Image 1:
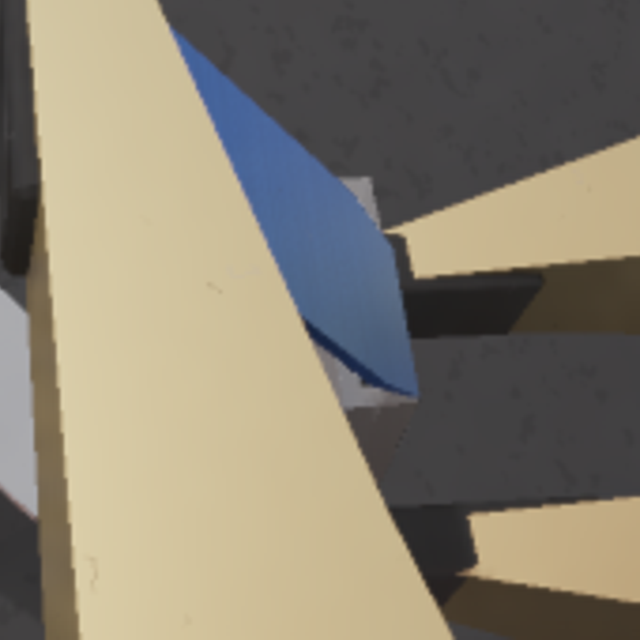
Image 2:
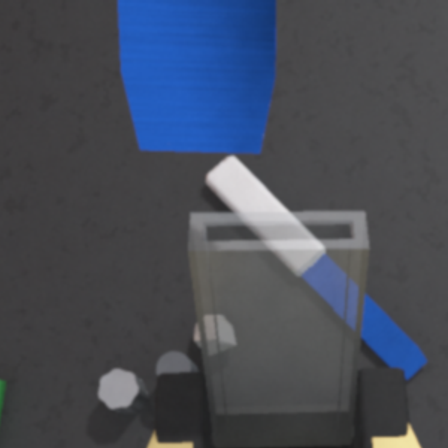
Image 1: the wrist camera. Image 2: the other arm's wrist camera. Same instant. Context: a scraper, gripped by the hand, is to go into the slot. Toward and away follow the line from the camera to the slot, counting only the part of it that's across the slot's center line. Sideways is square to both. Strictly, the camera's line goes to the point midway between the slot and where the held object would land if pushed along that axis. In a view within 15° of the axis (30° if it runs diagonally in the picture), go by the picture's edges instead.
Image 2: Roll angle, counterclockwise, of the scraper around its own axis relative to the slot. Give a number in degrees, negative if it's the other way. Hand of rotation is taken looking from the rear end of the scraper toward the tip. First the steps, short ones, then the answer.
Across its tip, its midline runs from [140, 149] to [260, 153]
Matched to the slot, that would run from [140, 150] to [260, 153]
So it's rolled about 2° clockwise
Answer: -2
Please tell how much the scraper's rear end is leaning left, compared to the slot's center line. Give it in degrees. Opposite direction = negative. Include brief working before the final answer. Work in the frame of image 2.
Tip at [200, 151]
10 mm back along its center line: [198, 53]
If it were straight, that would be at [191, 70]
The difference has a component of 6.1 px right
At about 9.92 px/mm, that's 6.1 / 9.92 = 0.6 mm
Its rear end leans asin(0.6 / 10) = 3° that way, so its tip points left
Answer: -3
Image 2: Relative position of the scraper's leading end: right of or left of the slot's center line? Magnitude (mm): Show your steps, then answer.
Tip at [200, 151], slot at [278, 230]
Gap along the axis ≈ 12.0 mm
Pushed straight in, it lands at [209, 232]
Its miss has a component of 69.3 px left
Scale that way ≈ 8.42 px/mm
Offset = 69.3 / 8.42 = 8.2 mm
Answer: left, 8.2 mm
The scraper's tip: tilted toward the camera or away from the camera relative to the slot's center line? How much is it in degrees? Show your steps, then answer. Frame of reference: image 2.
If it were straight, the scraper would be seen about 51° from end-on
It's seen about 84° from end-on
Its rear end leans 84 - 51 = 33° away from the camera, so its tip points toward the camera
Answer: toward, 33°
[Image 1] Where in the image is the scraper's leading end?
[402, 321]
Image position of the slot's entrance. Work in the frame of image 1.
[358, 288]
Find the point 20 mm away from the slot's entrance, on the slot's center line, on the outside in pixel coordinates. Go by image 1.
[396, 185]
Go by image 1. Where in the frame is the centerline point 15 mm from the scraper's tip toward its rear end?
[326, 257]
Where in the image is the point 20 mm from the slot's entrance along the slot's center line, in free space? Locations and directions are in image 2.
[275, 87]
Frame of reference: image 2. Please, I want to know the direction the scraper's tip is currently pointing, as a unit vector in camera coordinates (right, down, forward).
[-0.03, 0.94, 0.33]
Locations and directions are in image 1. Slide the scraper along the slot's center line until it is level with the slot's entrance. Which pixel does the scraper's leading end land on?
[378, 378]
